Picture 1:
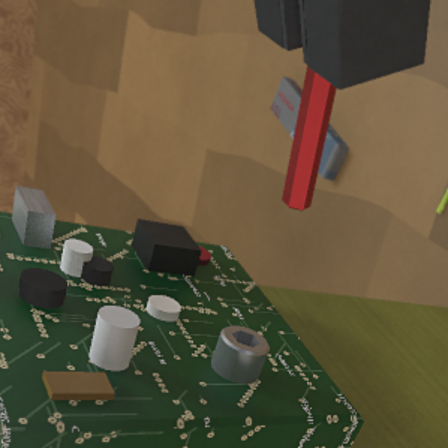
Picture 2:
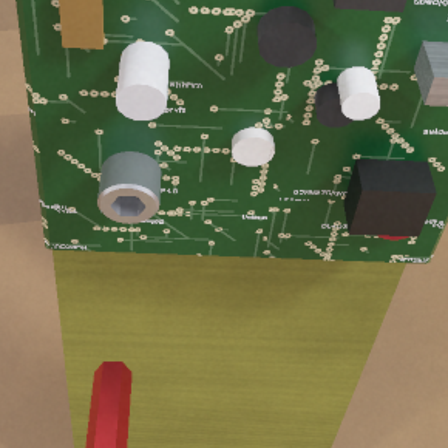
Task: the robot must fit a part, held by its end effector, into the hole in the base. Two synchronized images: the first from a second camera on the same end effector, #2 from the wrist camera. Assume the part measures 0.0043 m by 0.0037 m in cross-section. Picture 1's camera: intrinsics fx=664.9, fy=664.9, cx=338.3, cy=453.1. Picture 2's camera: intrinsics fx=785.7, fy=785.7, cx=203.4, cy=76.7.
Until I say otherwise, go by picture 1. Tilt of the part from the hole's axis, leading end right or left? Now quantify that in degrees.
8.5° right
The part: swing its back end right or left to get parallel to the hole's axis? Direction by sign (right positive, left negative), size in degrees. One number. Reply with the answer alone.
8.5
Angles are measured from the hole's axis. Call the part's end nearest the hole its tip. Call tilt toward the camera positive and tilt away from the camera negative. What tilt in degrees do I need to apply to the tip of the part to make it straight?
+5.6°
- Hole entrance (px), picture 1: (246,338)
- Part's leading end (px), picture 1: (295,205)
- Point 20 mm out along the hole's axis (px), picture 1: (287,226)
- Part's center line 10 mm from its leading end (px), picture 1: (310,133)
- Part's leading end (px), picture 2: (113,370)
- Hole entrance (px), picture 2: (128,206)
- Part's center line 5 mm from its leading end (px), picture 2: (109,409)
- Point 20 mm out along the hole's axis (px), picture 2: (116,343)
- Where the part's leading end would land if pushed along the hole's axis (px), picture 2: (128,206)
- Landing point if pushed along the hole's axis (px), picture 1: (246,338)
